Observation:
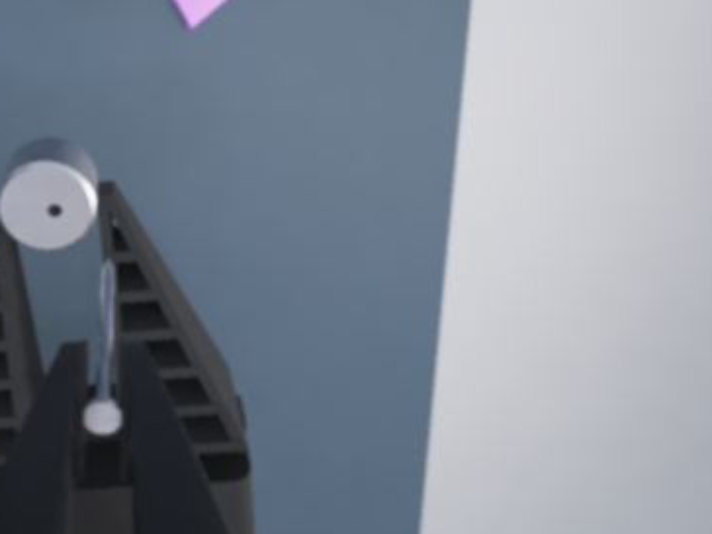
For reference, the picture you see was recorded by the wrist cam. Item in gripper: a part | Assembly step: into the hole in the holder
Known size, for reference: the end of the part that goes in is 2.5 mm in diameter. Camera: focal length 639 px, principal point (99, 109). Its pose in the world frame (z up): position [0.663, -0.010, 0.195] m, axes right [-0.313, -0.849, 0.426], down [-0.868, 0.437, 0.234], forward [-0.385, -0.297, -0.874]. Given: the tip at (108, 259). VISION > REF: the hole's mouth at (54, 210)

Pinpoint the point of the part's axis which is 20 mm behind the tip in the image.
(106, 318)
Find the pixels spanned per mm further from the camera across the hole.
3.5
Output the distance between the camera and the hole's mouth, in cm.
16.2 cm
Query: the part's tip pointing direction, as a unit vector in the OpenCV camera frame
[0.03, -0.30, 0.95]
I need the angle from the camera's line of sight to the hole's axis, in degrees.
29.5°
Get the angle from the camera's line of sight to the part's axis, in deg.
30.7°
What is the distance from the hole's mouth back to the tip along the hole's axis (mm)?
28.4 mm
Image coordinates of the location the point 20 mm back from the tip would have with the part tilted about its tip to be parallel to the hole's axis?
(108, 323)
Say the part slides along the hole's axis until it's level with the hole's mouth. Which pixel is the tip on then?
(108, 194)
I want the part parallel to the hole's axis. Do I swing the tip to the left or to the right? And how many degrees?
left, 1.4°
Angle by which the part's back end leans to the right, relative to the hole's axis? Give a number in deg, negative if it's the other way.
-1.4
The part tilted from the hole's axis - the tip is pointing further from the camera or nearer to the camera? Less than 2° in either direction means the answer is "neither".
further
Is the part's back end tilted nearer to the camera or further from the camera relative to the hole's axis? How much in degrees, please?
nearer, 2.5°
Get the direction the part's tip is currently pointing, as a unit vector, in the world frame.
[-0.12, -0.44, -0.89]
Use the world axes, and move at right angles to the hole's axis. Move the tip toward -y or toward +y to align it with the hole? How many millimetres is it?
+y, 12.8 mm
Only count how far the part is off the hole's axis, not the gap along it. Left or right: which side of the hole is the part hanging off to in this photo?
right
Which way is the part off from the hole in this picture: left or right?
right
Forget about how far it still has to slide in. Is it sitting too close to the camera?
Yes
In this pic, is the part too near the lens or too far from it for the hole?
Too near
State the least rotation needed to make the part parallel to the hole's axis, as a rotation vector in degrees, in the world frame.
[0, -3, 1]
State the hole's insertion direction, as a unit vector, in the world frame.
[-0.07, -0.44, -0.90]
